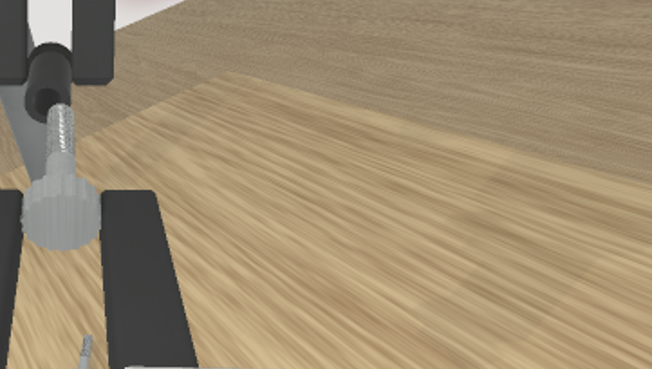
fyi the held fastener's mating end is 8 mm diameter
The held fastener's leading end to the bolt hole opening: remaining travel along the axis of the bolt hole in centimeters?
0.84 cm

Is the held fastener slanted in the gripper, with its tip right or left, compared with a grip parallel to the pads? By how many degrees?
Left, 1°

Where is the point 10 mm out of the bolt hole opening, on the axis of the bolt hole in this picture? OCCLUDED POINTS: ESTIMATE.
(46, 115)

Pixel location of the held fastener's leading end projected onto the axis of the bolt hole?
(46, 113)

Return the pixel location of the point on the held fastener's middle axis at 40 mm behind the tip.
(61, 206)

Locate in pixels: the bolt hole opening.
(47, 102)

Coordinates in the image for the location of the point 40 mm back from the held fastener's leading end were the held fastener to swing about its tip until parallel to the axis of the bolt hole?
(57, 184)

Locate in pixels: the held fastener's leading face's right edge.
(73, 115)

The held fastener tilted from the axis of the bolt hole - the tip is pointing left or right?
Left

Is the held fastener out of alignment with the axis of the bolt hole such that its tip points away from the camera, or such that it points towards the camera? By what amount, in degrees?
Towards, 9°

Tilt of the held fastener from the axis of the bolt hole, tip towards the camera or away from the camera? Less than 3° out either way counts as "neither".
Towards
